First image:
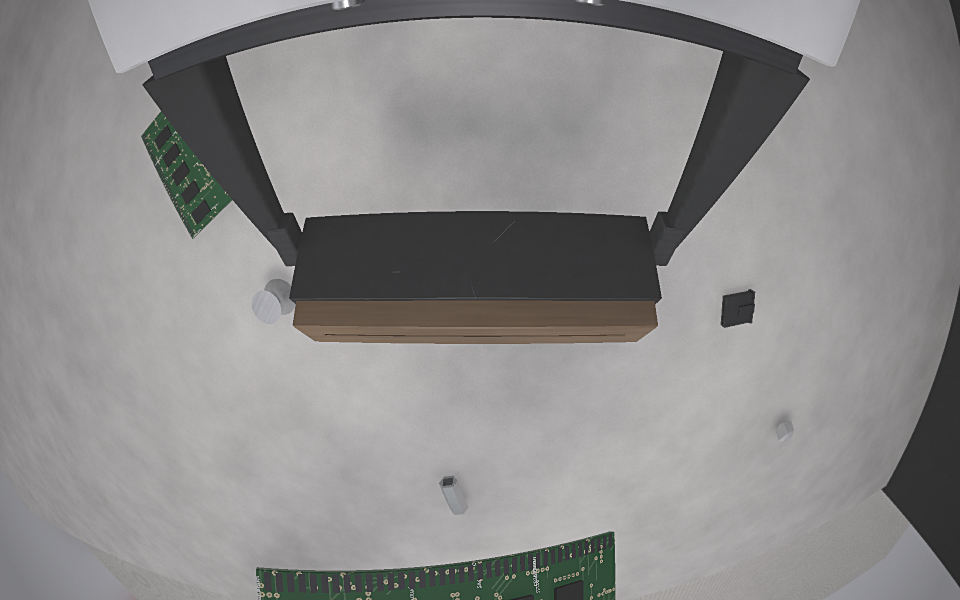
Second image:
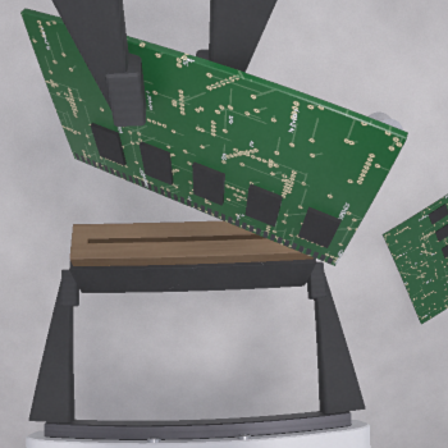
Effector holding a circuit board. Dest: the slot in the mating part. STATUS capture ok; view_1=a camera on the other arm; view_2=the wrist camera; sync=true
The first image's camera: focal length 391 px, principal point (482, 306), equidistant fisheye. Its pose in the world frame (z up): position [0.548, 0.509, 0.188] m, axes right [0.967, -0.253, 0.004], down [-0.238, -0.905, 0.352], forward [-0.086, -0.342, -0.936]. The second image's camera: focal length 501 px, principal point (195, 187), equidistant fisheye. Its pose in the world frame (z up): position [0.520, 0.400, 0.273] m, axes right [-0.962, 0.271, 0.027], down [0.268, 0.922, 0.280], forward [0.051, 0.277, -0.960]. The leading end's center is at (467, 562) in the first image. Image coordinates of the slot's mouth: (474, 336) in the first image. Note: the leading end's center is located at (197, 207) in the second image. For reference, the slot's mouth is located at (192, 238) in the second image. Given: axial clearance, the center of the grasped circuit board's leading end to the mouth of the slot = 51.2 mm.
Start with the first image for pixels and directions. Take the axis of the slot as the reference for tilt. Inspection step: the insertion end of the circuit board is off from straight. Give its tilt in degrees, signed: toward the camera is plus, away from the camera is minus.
-3°
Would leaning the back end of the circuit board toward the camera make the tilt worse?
Yes
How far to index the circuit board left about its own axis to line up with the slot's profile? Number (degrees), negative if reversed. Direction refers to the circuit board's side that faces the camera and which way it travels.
28
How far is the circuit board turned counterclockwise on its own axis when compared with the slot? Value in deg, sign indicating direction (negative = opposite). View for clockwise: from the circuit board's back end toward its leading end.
-28
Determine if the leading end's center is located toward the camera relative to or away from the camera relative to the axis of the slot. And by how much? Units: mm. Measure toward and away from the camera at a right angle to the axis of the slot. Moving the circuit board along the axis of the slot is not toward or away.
17.3 mm toward
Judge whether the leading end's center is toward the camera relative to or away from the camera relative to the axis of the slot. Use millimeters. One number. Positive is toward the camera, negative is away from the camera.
17.3
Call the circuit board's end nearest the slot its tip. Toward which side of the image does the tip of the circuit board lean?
Left
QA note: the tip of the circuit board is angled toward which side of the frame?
Left
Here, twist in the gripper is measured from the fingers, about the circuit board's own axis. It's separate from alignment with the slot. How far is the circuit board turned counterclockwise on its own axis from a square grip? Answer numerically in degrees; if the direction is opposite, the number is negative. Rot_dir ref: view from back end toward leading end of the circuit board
-28
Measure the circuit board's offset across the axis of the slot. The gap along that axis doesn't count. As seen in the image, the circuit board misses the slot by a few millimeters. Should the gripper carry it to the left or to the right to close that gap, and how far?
To the right, 1.2 mm
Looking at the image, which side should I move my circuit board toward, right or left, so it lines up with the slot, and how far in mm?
Right, 1.2 mm
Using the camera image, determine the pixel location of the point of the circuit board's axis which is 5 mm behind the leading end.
(468, 584)
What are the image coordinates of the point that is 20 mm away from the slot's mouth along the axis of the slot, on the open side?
(473, 416)
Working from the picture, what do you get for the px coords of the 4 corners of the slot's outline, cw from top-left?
(328, 334), (621, 334), (619, 336), (331, 336)
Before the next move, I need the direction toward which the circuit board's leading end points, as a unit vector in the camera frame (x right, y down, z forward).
[-0.03, -0.92, 0.38]
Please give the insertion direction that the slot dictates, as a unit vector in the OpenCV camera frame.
[0.00, -0.94, 0.34]
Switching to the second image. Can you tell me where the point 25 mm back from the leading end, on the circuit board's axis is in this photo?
(195, 155)
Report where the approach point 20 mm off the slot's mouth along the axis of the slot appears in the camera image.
(192, 211)
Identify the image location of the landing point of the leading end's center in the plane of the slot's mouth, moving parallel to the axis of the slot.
(196, 280)
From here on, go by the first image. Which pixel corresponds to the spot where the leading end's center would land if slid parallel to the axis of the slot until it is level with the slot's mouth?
(468, 315)
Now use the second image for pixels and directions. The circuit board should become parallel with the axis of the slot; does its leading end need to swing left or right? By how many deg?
2° left
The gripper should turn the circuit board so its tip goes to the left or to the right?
So the tip goes to the left.
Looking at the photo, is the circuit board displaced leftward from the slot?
No
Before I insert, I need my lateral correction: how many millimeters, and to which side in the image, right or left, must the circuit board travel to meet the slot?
1.5 mm, left
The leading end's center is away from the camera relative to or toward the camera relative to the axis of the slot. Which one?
toward
